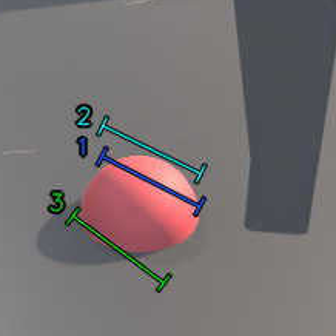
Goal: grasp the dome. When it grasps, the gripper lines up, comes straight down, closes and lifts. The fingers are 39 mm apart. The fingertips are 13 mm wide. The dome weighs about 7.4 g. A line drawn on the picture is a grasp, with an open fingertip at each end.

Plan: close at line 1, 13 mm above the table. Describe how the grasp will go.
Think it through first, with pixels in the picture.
Open fingertips: [101, 156] and [199, 206]
Way in: clear.
The fingers overlap it by 5 mm from their tips.
They meet a corner or a slope.
That's too steep for friction to hold.
Answer: It slips out of the fingers as they lift.
